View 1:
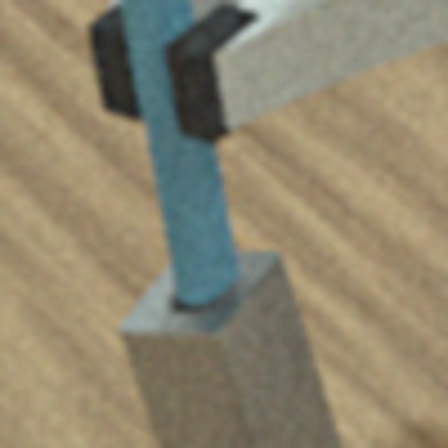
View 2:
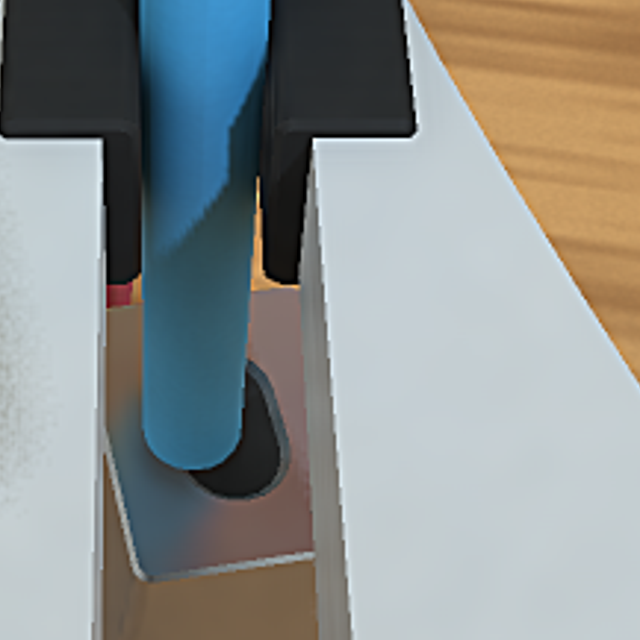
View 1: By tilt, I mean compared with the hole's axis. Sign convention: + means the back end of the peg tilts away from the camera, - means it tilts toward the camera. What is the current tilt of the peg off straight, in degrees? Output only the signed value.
-4
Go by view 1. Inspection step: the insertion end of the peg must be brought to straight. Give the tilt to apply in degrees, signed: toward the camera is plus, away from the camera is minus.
4°
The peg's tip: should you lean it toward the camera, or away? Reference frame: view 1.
toward
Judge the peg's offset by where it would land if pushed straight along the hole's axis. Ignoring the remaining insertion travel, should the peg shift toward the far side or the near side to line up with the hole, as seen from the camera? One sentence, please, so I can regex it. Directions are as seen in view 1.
It should shift toward the far side.
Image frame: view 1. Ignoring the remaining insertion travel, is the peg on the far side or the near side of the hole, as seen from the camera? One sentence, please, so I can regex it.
It is on the near side.
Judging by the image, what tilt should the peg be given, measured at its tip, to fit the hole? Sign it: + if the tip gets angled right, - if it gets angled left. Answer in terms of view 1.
6°
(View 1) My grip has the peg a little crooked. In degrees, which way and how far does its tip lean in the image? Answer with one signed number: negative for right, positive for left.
6°
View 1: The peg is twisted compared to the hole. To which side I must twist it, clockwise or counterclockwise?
Counterclockwise
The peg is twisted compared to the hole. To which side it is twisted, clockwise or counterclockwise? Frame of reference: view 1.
Clockwise
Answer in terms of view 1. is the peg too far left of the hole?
no
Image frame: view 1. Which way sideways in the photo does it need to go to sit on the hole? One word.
left
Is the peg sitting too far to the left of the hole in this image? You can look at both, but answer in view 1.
No
